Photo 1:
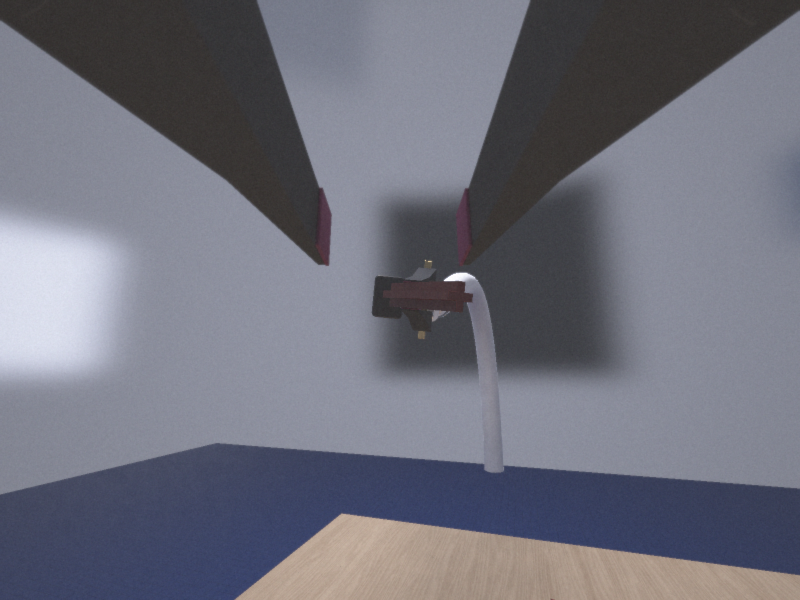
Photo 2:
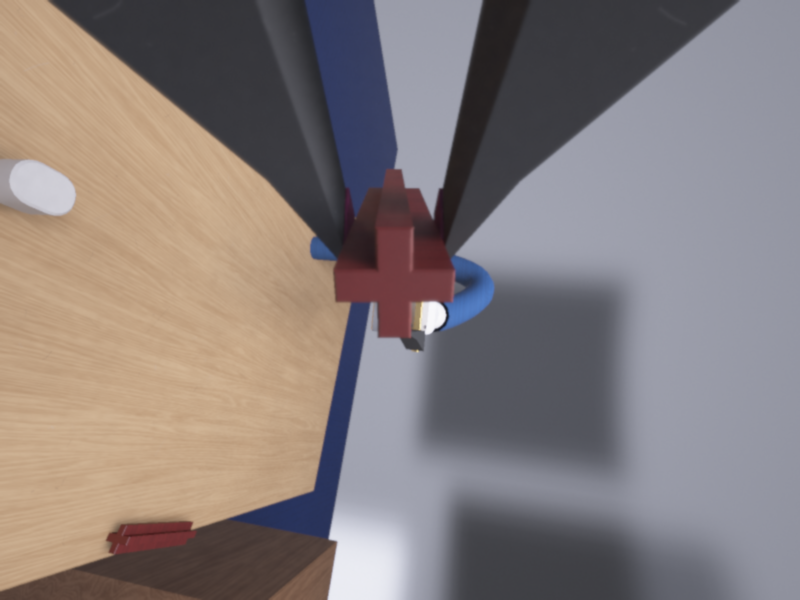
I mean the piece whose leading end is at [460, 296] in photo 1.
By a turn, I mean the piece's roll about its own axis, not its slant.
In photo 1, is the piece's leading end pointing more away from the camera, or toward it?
toward

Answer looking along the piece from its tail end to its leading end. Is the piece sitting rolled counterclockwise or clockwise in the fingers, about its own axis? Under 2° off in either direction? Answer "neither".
neither
